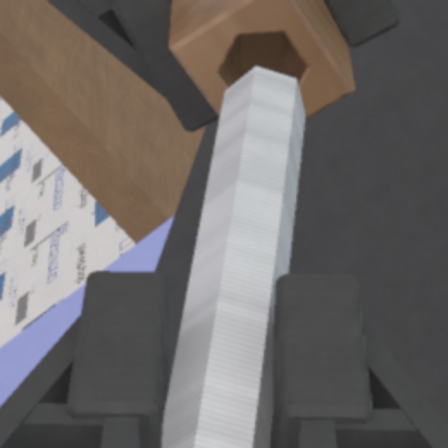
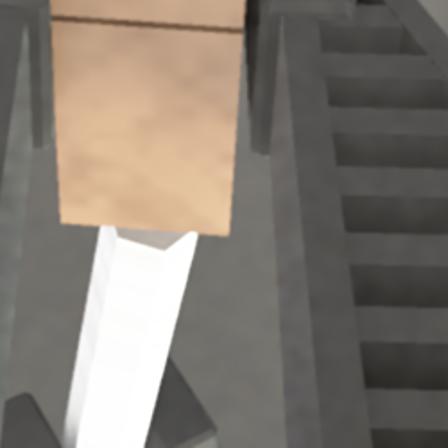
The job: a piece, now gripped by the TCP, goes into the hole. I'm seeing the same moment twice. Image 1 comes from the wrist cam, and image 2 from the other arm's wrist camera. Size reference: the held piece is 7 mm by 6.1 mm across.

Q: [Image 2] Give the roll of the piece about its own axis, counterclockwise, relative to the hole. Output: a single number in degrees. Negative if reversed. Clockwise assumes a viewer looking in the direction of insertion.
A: -20

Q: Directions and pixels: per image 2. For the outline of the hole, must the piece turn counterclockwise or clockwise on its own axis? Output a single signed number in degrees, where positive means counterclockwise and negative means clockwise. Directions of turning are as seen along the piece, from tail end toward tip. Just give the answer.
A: 20

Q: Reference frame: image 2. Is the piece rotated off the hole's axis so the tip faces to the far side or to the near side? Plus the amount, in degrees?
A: 1° to the near side

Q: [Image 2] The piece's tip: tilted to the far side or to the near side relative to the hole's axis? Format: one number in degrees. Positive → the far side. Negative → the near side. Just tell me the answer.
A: -1

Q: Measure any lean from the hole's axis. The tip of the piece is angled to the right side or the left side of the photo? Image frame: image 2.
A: It is angled to the right side.

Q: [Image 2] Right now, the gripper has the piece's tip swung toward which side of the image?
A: Right
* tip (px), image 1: x=265, y=103
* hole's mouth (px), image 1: x=262, y=71
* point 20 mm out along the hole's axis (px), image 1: x=268, y=186
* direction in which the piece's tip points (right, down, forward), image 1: [0.11, -0.68, 0.72]
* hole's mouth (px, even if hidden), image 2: x=152, y=161
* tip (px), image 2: x=152, y=212
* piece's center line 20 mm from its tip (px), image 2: x=120, y=358
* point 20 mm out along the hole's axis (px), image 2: x=150, y=325
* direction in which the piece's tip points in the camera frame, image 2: [0.12, -0.69, -0.71]
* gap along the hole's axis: 5.9 mm
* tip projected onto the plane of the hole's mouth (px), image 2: x=153, y=160
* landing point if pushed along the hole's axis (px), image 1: x=263, y=72
